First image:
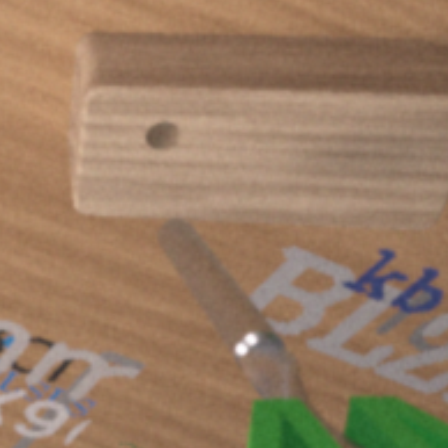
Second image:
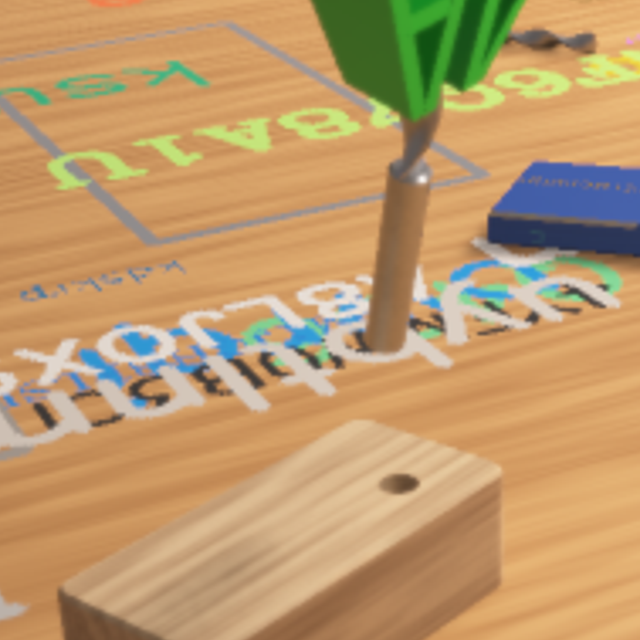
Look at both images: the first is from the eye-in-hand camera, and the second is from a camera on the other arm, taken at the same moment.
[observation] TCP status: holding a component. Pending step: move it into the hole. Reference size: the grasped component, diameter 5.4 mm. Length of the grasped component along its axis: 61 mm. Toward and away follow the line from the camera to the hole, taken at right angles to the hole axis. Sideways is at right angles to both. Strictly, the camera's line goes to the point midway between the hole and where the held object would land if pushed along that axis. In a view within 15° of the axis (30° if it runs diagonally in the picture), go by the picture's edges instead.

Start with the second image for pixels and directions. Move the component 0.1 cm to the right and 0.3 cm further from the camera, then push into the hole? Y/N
No. That move goes the wrong way. Swing the component's back end 8.1° to the left and 16.5° further from the camera, pivoting on its leading end. Move the component 0.1 cm to the right and 0.3 cm nearer to the camera. Then slide it straight in.
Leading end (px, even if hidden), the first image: [174, 233]
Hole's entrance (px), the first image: [163, 136]
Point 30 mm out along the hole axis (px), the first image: [202, 278]
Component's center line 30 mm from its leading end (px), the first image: [274, 371]
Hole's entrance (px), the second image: [398, 483]
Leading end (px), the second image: [384, 343]
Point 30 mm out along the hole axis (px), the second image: [392, 273]
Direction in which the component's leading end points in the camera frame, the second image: [-0.07, 0.67, 0.74]
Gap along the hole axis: 1.9 cm
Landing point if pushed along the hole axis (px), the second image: [388, 474]
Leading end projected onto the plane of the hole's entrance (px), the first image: [153, 149]
